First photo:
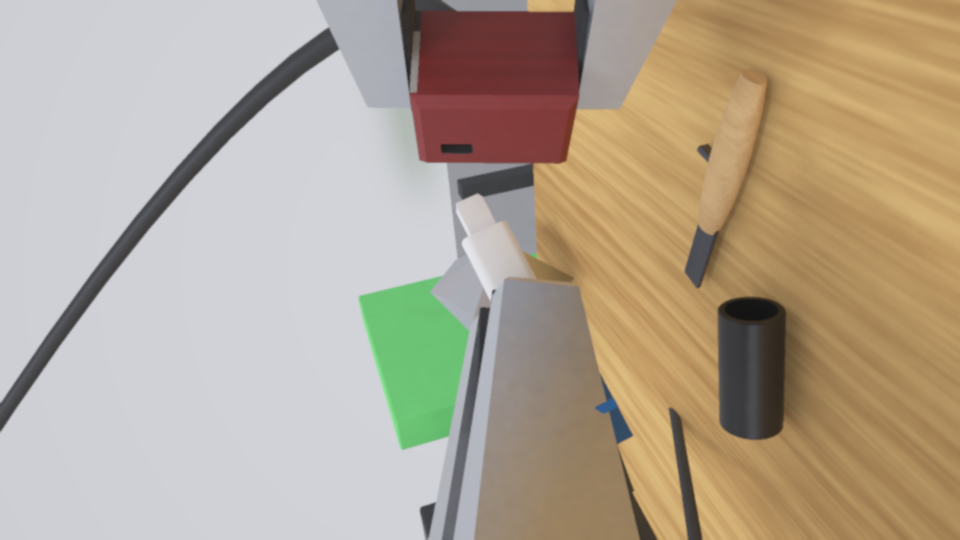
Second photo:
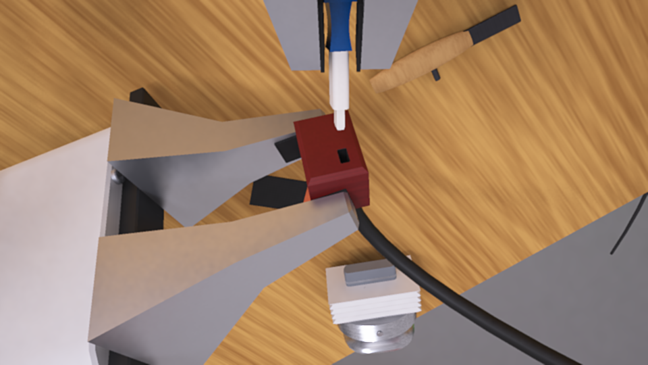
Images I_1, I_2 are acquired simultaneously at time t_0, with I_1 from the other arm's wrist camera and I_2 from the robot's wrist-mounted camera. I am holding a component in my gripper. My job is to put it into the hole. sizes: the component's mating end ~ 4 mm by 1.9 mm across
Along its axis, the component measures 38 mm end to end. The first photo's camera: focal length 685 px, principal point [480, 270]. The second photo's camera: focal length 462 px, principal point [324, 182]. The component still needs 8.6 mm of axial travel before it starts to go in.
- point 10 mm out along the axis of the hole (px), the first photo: [455, 209]
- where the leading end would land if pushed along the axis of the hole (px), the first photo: [468, 148]
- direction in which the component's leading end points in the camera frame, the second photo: [0.03, 0.90, 0.44]
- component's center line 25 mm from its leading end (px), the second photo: [338, 16]
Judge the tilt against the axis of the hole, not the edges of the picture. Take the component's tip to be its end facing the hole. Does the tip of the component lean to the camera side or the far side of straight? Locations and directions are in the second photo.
It leans to the camera side, by 28°.
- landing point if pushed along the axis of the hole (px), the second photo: [341, 150]
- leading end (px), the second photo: [339, 127]
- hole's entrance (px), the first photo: [456, 148]
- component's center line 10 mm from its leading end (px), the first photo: [499, 262]
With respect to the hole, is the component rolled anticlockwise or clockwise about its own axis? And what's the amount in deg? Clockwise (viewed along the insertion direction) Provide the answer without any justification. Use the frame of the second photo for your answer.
clockwise, 1 degree
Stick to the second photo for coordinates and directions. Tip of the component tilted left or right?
Left
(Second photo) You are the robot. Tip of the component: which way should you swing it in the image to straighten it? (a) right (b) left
a
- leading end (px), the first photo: [467, 200]
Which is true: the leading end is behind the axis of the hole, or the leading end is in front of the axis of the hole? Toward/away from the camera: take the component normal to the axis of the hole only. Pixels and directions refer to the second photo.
behind
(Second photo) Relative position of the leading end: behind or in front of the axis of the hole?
behind
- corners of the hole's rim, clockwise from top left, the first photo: [440, 144], [472, 144], [472, 153], [441, 153]
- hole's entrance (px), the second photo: [343, 155]
